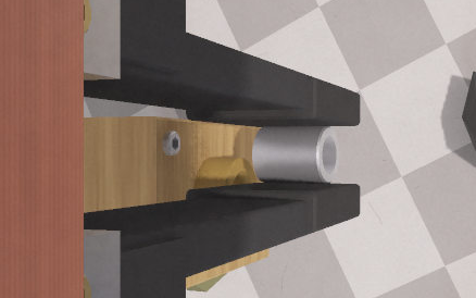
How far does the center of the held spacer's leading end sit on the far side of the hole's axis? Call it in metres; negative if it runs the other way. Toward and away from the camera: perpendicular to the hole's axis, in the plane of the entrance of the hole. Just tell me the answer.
-0.006

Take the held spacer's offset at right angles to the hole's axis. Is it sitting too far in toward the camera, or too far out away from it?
Too far in toward the camera

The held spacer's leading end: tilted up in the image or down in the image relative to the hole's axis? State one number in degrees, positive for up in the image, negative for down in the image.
0

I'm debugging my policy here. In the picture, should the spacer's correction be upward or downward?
Downward

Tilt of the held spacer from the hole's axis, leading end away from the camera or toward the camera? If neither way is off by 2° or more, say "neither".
away

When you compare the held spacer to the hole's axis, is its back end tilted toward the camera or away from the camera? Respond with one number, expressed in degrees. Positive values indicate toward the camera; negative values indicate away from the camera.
6
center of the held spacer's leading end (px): (265, 154)
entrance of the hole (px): (242, 197)
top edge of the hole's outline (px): (243, 170)
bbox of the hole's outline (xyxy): [231, 171, 253, 225]
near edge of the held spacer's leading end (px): (252, 153)
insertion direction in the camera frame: [-0.96, 0.00, 0.27]
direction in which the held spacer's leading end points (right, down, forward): [-0.93, 0.00, 0.36]
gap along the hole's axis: 0.008 m
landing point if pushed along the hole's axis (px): (232, 154)
